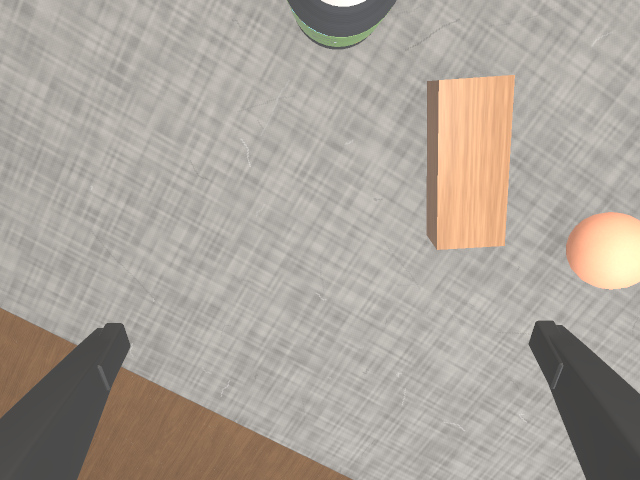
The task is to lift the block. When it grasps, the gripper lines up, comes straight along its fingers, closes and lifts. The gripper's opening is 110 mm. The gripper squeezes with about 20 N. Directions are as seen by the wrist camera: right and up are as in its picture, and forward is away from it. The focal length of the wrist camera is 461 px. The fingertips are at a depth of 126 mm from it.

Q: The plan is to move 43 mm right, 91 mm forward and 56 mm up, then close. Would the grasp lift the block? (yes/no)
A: yes
